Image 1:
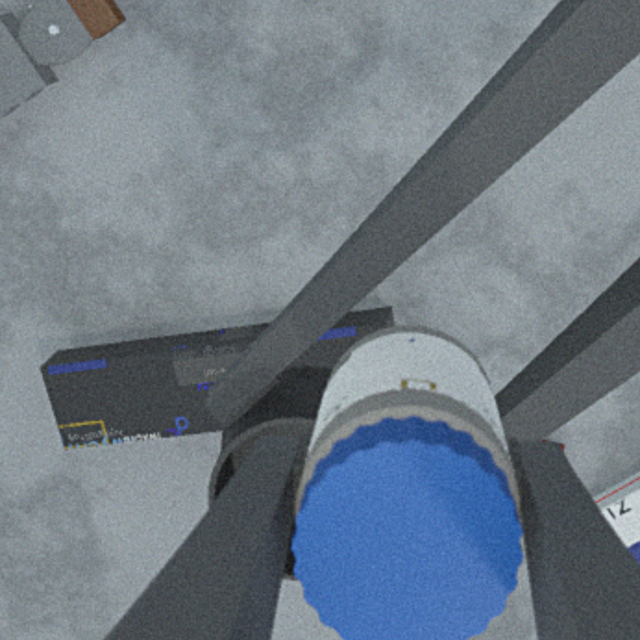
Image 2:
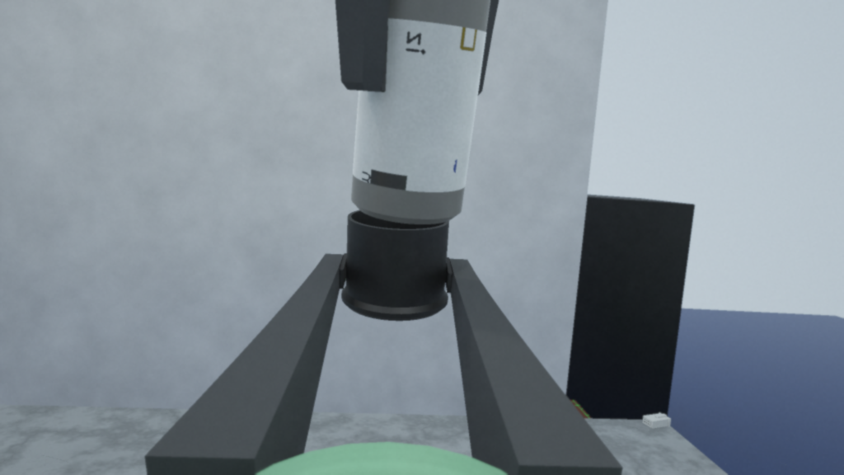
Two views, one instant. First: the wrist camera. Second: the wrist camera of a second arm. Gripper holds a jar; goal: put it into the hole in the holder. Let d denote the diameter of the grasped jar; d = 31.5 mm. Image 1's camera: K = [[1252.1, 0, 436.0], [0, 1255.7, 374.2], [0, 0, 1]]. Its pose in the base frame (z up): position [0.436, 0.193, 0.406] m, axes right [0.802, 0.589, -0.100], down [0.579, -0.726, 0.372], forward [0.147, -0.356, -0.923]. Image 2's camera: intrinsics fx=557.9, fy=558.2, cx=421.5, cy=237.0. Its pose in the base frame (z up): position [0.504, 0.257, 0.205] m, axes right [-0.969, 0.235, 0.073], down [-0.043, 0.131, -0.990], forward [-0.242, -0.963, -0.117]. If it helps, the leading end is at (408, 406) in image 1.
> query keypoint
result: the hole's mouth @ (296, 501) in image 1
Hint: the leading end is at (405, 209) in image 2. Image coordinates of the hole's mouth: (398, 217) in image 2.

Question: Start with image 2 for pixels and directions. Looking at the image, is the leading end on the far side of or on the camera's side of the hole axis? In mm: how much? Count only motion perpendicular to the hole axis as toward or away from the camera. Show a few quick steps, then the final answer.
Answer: Image 2: leading end at (405, 209), hole at (398, 217)
Image 1: leading end at (408, 406), hole at (296, 501)
Let g be the gap along the axis, d the offset away from image 2's camera, and s the offset to the right in image 2
s ≈ 2.2 mm
In image 2 it looks 2.4 mm out along the axis: 0.98 g + 0.22 d = 2.4
In image 1 it looks -21.6 mm out along the axis: 0.41 g + 0.75 d - 0.51 s = -21.6
Solving: g = 9.8 mm, d = -32.6 mm
So: Camera's side, 32.6 mm

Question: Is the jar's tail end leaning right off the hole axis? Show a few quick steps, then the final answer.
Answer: Leading end at (405, 209)
50 mm back along its center line: (425, 23)
If it were straight, that would be at (415, 23)
The difference has a component of 10.4 px right
At about 3.84 px/mm, that's 10.4 / 3.84 = 2.7 mm
Its tail end leans asin(2.7 / 50) = 3° that way, so its leading end points left
So: Yes

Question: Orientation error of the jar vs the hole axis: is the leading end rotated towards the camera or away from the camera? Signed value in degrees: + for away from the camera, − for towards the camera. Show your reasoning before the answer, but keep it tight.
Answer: Leading end at (405, 209)
50 mm back along its center line: (425, 23)
If it were straight, that would be at (415, 23)
The difference has a component of 1.3 px towards the camera
At about 0.47 px/mm, that's 1.3 / 0.47 = 2.8 mm
Its tail end leans asin(2.8 / 50) = 3° that way, so its leading end points away from the camera
So: 3

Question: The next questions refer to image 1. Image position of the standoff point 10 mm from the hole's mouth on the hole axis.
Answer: (291, 522)

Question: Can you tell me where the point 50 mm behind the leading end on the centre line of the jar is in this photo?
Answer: (408, 492)

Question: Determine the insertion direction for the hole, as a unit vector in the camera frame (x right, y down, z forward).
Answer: [-0.01, -0.31, 0.95]

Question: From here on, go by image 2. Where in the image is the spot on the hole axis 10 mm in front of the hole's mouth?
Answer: (399, 189)

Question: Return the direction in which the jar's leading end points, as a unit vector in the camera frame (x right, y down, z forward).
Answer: [-0.11, 0.95, 0.30]

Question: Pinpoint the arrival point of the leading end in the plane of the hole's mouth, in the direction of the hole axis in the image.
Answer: (404, 242)

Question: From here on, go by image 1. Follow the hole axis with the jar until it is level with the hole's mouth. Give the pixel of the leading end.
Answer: (409, 389)

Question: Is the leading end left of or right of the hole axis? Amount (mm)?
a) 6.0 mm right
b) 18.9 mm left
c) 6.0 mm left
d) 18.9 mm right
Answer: d
